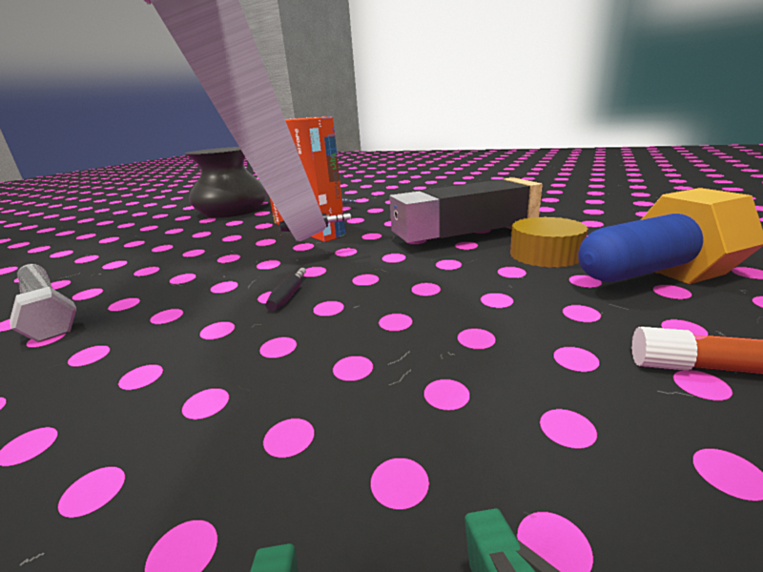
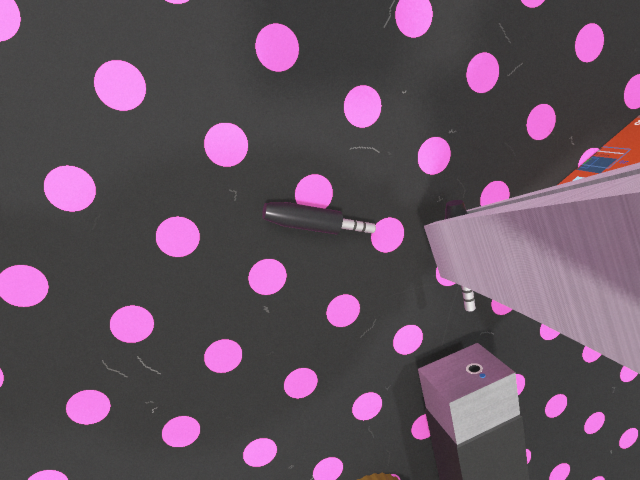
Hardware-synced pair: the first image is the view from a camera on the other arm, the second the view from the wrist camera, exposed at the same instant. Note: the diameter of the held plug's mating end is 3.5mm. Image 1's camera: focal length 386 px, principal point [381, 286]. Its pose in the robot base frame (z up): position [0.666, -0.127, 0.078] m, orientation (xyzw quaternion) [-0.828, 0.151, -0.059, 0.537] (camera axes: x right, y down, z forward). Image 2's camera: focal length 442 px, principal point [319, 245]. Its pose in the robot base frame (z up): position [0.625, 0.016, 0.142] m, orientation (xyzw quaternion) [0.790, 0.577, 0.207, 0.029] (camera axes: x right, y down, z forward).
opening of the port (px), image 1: [396, 215]
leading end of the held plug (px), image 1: [350, 216]
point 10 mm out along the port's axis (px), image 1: [380, 217]
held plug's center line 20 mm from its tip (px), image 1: [316, 221]
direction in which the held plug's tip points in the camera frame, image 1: [0.95, -0.19, 0.26]
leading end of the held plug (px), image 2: [470, 309]
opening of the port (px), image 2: [474, 368]
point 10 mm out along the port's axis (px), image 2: [470, 346]
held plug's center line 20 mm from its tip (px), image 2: [462, 258]
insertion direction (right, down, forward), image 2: [0.25, 0.90, 0.36]
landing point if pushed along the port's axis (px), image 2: [479, 372]
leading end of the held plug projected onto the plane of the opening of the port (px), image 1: [395, 209]
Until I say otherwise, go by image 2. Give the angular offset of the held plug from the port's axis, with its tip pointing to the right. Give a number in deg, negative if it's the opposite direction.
0
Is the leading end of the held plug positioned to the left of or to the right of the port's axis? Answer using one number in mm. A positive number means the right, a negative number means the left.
+1.7
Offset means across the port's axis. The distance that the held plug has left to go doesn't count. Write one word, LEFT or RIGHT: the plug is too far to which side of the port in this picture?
RIGHT
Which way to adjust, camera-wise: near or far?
Far.
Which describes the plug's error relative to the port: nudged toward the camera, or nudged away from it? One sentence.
It's nudged toward the camera.
